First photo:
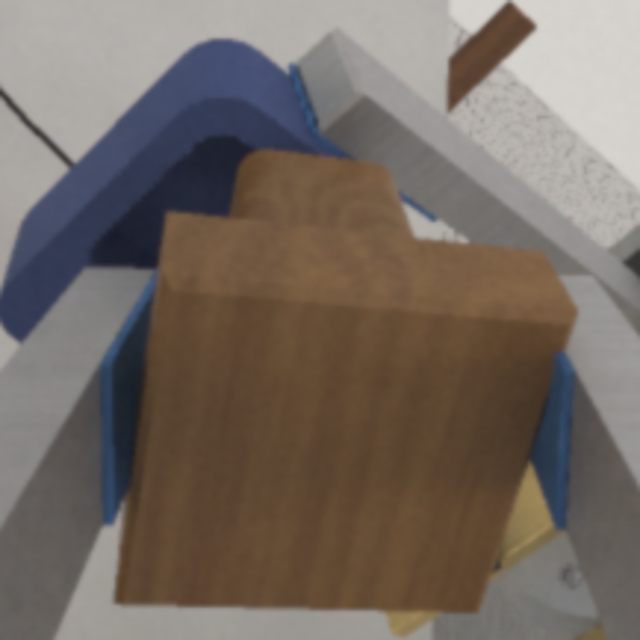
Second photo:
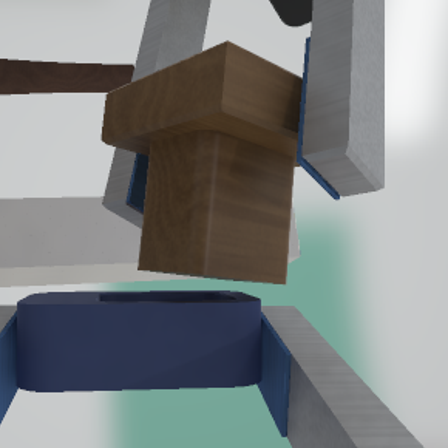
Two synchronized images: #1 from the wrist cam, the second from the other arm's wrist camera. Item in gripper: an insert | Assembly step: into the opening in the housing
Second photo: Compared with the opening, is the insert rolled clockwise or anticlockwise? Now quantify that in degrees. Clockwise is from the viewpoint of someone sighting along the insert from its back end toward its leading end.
anticlockwise, 32.7°
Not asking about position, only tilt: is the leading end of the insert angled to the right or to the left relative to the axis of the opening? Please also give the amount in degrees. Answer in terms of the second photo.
left, 5.6°
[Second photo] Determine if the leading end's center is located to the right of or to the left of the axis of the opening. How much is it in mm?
right, 11 mm
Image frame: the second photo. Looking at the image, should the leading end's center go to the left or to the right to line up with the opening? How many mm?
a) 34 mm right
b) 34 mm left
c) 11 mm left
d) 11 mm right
c
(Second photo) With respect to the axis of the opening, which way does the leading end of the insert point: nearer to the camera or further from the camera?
nearer
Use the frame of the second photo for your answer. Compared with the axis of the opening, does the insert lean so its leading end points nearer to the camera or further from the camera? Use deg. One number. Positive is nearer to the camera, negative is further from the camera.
+4.1
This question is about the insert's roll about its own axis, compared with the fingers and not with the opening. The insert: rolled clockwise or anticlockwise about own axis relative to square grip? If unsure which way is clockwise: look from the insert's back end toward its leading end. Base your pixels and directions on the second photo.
clockwise
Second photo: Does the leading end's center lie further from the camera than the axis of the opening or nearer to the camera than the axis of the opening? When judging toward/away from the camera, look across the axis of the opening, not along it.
nearer
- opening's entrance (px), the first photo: [208, 239]
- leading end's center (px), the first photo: [302, 249]
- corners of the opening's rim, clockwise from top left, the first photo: [76, 263], [218, 125], [339, 215], [199, 340]
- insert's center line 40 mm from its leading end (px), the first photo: [339, 463]
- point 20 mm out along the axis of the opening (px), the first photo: [204, 341]
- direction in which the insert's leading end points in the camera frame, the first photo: [-0.15, -0.39, 0.91]
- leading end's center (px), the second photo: [212, 277]
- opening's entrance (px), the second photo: [164, 296]
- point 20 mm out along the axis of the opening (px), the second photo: [163, 209]
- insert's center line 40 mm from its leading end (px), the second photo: [227, 99]
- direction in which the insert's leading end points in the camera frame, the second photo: [-0.10, 0.99, -0.12]
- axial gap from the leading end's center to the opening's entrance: 5 mm
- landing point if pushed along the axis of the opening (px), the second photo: [212, 299]
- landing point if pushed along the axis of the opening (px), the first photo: [300, 228]
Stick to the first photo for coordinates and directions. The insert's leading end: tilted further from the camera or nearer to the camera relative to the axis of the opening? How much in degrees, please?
further, 6.7°
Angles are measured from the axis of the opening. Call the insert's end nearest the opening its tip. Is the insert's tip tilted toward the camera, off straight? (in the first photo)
No.
